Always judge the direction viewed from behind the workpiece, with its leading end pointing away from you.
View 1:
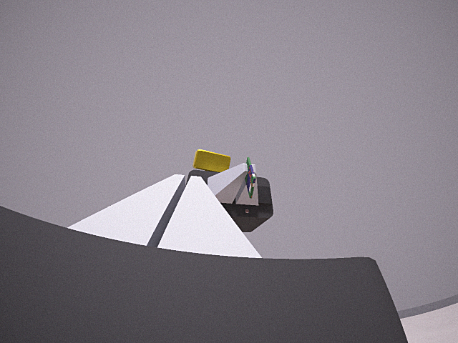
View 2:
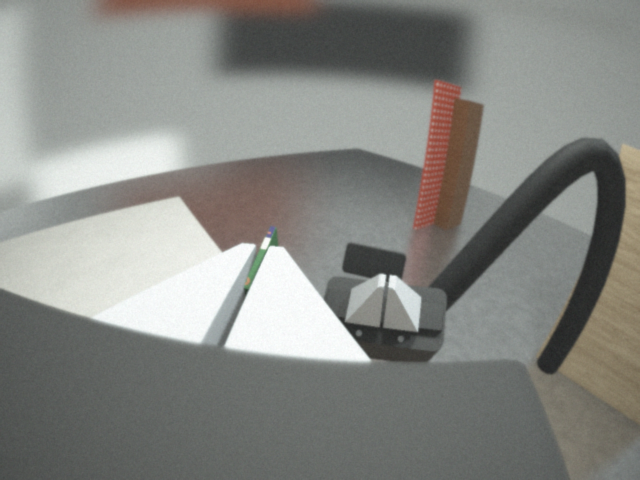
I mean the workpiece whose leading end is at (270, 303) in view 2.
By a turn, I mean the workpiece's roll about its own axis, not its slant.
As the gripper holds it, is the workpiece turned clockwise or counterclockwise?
Clockwise
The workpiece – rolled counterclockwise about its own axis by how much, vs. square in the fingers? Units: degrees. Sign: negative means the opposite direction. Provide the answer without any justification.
-10.1
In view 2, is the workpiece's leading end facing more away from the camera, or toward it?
Away
